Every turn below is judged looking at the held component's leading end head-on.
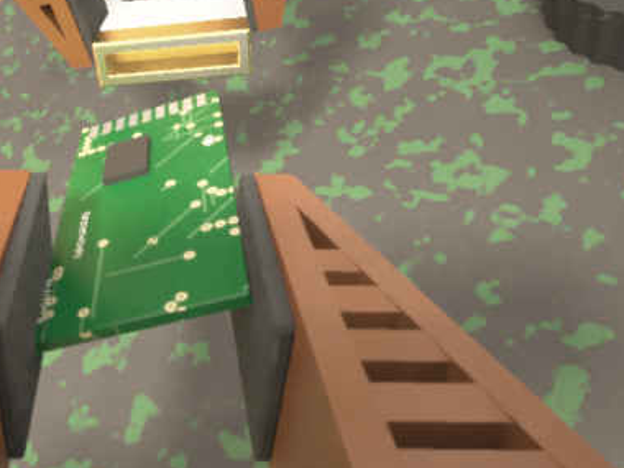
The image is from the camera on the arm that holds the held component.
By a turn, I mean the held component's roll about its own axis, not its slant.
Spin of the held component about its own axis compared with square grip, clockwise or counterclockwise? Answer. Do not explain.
clockwise
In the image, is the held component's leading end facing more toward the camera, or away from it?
away
